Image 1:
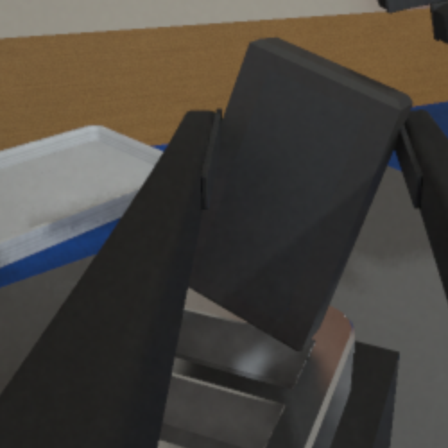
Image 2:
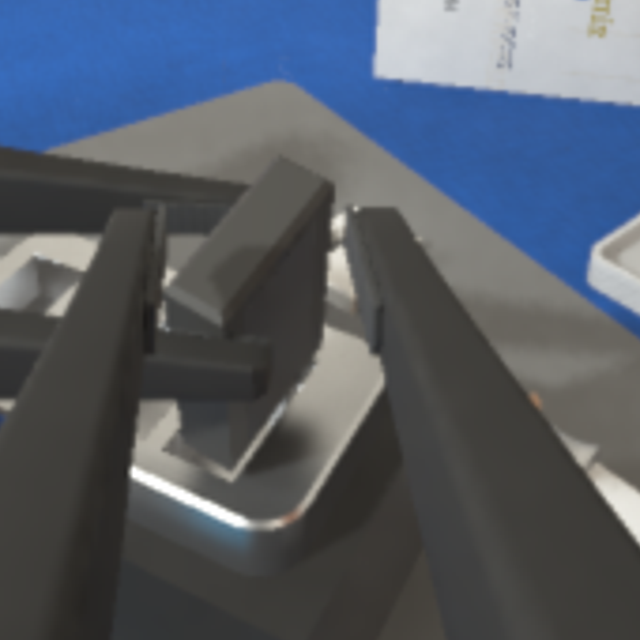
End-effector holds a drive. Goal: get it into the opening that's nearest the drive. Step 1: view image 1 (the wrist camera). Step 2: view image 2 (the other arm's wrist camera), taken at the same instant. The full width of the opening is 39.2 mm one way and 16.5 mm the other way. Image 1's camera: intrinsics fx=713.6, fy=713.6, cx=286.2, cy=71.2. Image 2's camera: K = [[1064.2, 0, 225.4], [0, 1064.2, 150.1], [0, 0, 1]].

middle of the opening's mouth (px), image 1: [221, 341]
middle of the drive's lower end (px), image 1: [241, 305]
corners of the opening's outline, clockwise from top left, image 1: [161, 302], [314, 340], [291, 388], [126, 342]
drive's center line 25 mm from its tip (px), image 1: [278, 210]
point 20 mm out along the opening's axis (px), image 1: [223, 264]
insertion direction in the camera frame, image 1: [-0.04, 0.96, 0.28]
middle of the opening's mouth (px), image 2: [243, 403]
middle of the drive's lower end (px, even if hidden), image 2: [254, 395]
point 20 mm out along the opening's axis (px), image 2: [242, 335]
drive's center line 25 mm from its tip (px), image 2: [253, 335]
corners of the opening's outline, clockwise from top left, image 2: [253, 337], [316, 361], [231, 480], [163, 449]
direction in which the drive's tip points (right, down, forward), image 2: [0.03, 0.64, 0.77]
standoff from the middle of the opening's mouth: 7.4 mm
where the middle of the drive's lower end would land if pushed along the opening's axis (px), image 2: [254, 420]
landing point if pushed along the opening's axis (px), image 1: [241, 333]
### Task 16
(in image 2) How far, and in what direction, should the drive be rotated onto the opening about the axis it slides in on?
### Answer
5 degrees counterclockwise
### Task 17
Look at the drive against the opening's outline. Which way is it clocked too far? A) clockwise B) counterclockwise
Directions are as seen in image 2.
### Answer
A
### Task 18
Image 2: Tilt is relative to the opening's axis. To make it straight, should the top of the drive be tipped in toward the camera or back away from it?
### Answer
It should be tipped 17 degrees back away from the camera.
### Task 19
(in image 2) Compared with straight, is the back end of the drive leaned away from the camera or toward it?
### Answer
Toward the camera
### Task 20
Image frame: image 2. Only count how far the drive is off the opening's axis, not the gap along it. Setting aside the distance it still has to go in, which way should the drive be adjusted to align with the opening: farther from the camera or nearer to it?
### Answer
Farther
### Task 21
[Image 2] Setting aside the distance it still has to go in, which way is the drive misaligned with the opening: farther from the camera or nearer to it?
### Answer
Nearer
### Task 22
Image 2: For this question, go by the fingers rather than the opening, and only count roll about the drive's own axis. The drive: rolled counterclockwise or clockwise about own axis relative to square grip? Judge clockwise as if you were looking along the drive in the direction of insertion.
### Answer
clockwise
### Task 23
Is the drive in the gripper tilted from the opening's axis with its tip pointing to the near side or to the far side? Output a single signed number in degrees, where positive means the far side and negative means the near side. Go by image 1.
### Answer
-2
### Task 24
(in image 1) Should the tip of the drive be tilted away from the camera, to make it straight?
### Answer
Yes
